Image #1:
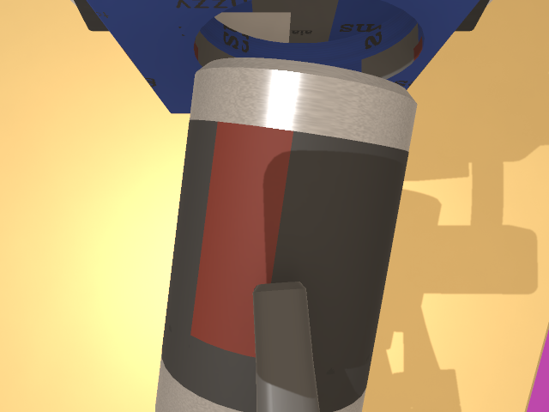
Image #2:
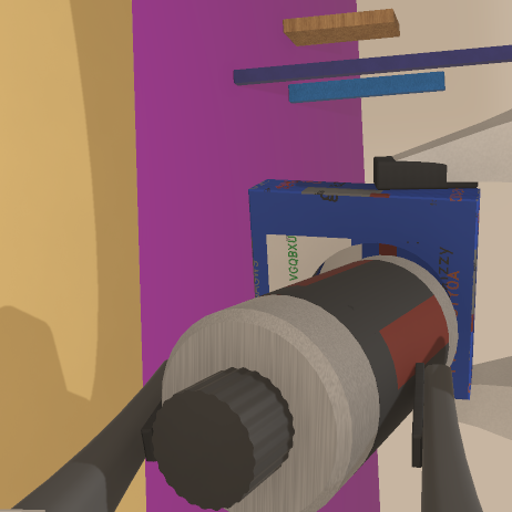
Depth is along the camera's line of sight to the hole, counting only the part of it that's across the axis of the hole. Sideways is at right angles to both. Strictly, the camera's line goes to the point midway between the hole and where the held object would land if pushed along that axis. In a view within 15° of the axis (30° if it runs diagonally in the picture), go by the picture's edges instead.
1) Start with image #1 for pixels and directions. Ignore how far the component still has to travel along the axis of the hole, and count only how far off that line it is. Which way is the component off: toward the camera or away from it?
Toward the camera, 5.3 mm.

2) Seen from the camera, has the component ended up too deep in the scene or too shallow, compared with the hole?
Too shallow

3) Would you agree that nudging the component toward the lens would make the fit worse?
Yes

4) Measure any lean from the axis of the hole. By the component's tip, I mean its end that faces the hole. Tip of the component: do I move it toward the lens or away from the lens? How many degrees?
Away from the lens, 12°

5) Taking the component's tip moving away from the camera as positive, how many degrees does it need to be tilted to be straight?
12°

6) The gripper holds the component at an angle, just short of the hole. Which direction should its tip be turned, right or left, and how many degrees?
Left, 9 degrees
